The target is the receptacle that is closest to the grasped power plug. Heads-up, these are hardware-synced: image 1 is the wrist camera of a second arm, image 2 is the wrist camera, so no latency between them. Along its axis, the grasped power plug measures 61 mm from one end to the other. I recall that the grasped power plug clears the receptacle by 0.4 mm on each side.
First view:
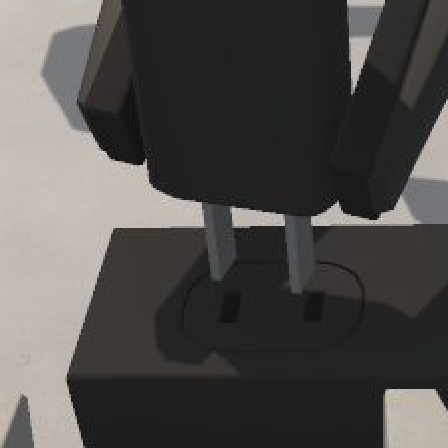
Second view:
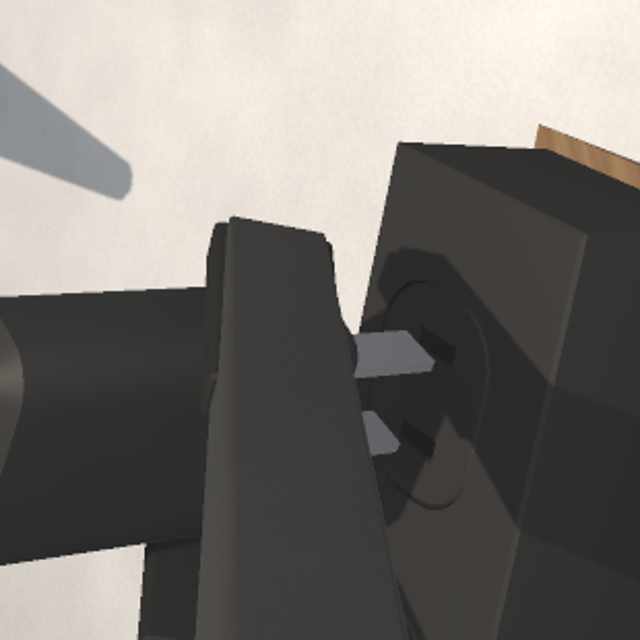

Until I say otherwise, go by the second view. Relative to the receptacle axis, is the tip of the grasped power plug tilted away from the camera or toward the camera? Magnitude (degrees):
away, 2°
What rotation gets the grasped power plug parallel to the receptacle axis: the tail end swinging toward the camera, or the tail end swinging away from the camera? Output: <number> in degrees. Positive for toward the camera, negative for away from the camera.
-2
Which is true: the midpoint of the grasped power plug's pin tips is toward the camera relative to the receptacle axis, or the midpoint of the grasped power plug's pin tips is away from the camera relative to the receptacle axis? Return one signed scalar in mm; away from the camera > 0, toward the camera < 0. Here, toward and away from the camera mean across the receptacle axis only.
-2
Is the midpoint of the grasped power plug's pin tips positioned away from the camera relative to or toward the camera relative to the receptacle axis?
toward
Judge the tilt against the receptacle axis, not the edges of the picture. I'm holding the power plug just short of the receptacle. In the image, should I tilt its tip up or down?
Down
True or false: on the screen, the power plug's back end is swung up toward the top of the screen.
False
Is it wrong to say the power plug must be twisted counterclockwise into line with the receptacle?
No
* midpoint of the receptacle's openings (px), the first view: (273, 305)
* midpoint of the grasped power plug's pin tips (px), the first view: (263, 276)
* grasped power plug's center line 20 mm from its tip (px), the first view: (250, 158)
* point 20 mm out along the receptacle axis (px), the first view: (258, 194)
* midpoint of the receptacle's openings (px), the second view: (424, 393)
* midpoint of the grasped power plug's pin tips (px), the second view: (403, 391)
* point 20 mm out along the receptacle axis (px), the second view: (295, 400)
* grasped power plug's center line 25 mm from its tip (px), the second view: (240, 407)
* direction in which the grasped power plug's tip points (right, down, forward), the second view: [0.83, 0.05, 0.55]
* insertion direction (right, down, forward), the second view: [0.85, 0.08, 0.52]
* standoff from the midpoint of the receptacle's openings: 5 mm
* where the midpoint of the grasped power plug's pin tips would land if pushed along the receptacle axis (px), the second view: (431, 389)
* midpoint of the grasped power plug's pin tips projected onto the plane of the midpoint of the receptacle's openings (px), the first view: (266, 300)
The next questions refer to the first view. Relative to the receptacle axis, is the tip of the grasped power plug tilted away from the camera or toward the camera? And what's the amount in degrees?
toward, 2°
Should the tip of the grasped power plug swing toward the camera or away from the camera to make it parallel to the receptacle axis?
away
